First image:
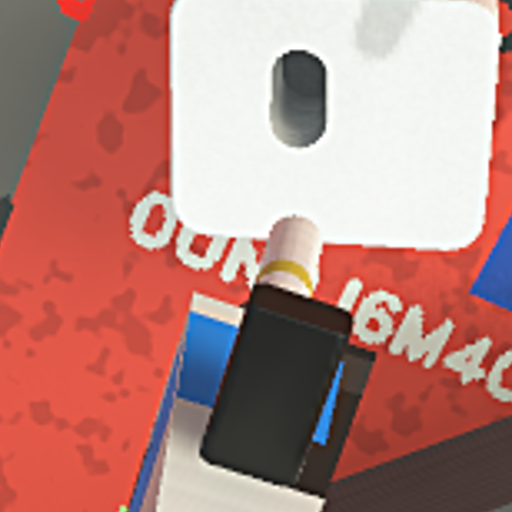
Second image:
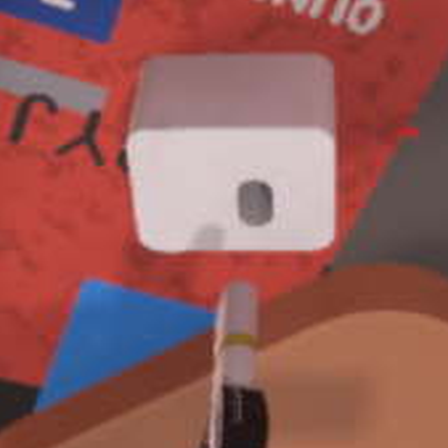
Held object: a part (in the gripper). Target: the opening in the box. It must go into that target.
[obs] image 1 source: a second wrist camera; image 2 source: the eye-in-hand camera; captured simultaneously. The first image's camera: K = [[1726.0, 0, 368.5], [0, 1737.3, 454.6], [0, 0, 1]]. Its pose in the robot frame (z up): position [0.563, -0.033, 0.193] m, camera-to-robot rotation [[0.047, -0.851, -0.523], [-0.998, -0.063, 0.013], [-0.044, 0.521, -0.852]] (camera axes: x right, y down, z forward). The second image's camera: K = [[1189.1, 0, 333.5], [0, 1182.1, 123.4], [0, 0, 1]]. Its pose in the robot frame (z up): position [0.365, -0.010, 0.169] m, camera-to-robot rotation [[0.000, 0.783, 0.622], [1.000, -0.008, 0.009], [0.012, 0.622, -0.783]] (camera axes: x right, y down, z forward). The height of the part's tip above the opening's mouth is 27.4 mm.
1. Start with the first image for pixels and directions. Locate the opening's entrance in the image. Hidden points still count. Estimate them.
(298, 99)
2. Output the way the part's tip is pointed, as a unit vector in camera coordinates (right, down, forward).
[0.07, -0.52, 0.85]
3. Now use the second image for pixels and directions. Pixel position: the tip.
(237, 302)
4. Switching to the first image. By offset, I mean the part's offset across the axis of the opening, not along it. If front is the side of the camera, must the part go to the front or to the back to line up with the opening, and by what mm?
To the front, 5.0 mm.
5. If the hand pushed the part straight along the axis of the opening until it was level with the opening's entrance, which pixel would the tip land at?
(310, 148)
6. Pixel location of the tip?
(288, 259)
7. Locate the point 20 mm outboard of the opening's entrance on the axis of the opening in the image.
(282, 173)
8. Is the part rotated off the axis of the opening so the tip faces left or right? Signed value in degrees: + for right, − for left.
+1
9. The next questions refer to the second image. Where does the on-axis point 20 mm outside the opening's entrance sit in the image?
(250, 290)
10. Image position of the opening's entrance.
(255, 203)
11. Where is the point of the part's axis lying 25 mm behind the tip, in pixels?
(231, 443)
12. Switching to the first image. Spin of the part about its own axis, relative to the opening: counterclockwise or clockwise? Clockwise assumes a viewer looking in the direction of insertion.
clockwise
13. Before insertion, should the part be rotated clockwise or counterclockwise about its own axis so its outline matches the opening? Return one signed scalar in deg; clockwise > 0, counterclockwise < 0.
-16
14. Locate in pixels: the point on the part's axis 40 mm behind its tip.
(229, 495)
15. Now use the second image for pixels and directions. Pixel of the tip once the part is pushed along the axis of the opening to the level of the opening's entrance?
(245, 180)
